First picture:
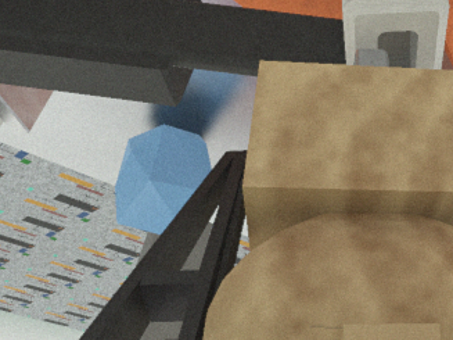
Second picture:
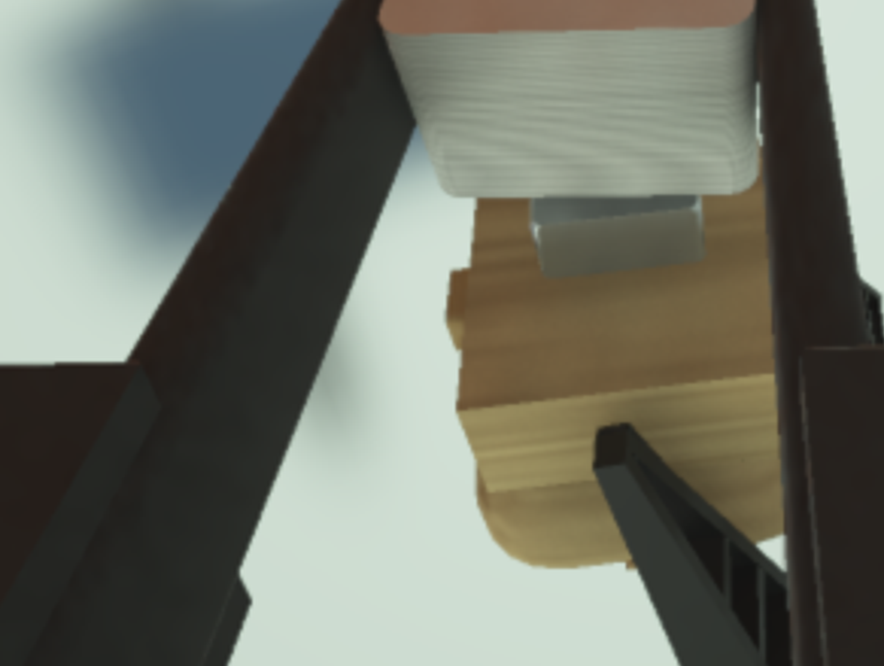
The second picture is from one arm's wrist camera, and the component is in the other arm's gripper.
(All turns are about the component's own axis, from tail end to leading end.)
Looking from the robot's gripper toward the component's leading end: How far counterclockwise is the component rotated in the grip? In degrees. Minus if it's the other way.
-7
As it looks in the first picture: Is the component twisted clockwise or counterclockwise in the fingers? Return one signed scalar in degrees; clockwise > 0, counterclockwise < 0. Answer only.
7
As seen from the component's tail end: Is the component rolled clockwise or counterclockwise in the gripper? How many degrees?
7° clockwise
